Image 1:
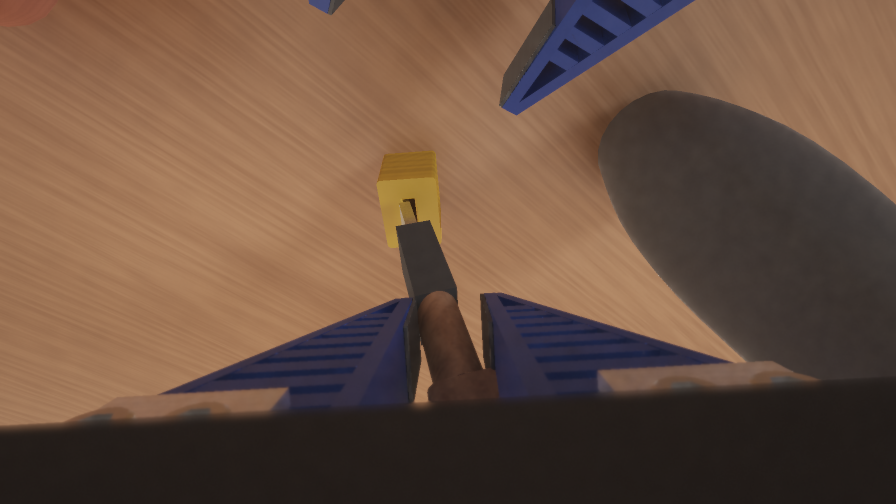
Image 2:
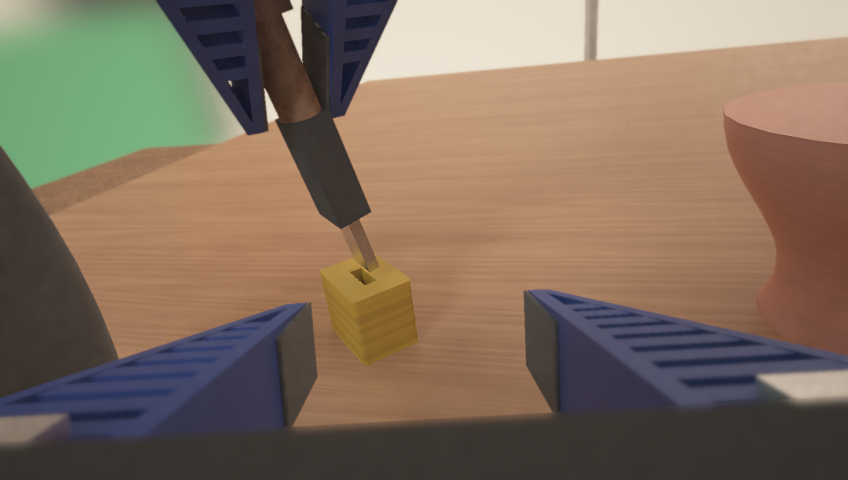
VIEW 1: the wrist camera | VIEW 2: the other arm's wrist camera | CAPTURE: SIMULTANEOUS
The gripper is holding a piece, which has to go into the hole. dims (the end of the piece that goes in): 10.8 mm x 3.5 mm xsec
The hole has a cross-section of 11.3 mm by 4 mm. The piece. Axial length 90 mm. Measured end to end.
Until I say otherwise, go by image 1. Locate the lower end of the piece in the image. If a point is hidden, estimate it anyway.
[405, 215]
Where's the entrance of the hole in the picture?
[410, 214]
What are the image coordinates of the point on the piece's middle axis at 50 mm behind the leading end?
[441, 326]
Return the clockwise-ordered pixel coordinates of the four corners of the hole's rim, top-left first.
[402, 200], [414, 199], [418, 228], [406, 229]
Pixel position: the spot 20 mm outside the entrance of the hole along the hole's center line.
[407, 249]
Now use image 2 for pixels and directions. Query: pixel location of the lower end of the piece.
[367, 263]
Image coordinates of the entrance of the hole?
[363, 274]
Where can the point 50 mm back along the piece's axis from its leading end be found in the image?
[295, 104]
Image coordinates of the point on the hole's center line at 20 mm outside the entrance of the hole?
[351, 214]
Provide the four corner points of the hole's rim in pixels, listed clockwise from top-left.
[349, 270], [360, 266], [377, 279], [365, 284]
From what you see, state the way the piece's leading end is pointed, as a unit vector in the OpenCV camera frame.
[0.31, 0.83, 0.47]
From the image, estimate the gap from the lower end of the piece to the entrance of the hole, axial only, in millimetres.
4 mm
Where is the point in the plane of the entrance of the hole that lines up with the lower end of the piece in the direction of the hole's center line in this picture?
[369, 276]
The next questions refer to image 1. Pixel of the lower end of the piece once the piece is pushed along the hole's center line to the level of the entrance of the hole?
[406, 209]
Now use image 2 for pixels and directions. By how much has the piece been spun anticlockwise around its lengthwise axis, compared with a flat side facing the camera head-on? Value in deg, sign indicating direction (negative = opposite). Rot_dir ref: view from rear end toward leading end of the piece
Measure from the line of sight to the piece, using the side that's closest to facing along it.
14
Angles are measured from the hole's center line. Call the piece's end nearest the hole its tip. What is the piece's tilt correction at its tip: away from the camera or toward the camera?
The tip needs 4° toward the camera.
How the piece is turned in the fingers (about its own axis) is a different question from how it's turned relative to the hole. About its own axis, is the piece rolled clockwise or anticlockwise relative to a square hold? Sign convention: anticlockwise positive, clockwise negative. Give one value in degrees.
0
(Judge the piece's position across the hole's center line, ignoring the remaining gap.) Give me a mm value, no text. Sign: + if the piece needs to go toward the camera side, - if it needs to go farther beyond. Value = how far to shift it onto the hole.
-2
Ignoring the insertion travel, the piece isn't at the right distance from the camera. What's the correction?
Move it farther from the camera.
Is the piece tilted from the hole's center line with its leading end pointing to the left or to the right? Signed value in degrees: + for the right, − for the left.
12
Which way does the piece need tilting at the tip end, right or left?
Left
